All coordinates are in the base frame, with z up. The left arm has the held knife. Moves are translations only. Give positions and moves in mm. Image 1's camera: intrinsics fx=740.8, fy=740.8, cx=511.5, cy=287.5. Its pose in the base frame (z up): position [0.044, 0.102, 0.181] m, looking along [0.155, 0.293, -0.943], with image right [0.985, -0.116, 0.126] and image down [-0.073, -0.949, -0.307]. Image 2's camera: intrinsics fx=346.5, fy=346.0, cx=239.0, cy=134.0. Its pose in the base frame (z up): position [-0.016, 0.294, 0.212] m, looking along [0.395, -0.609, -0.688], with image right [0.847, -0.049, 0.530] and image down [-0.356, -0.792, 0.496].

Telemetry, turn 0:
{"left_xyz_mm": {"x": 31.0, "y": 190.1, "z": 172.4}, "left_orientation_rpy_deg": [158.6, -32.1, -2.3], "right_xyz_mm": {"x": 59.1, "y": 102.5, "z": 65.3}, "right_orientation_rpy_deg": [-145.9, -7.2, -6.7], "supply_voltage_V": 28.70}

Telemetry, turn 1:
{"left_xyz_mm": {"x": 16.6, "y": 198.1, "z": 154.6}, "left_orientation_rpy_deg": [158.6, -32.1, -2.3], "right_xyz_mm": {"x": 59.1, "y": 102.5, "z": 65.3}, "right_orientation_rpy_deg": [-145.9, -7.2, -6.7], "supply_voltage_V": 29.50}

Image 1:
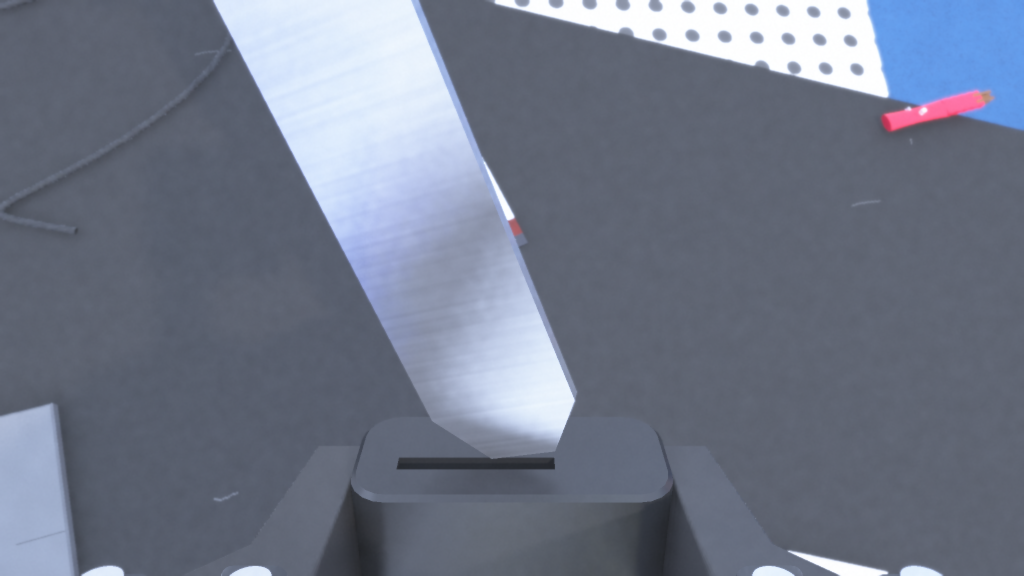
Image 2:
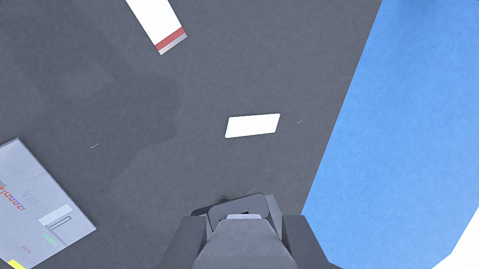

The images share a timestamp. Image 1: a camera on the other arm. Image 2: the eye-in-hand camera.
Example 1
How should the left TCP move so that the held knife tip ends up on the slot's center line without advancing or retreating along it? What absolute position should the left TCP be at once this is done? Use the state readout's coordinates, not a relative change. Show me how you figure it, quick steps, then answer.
Now at {"x": 16.6, "y": 198.1, "z": 154.6}
Move by {"x": -6.3, "y": 0.8, "z": -0.8}
x: 16.6 - 6.3 = 10.3
y: 198.1 + 0.8 = 198.9
z: 154.6 - 0.8 = 153.8
Final answer: {"x": 10.3, "y": 198.9, "z": 153.8}

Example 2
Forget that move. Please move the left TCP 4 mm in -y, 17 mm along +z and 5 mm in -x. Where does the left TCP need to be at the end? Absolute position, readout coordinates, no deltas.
{"x": 11.6, "y": 194.1, "z": 171.6}

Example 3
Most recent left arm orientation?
[158.6, -32.1, -2.3]
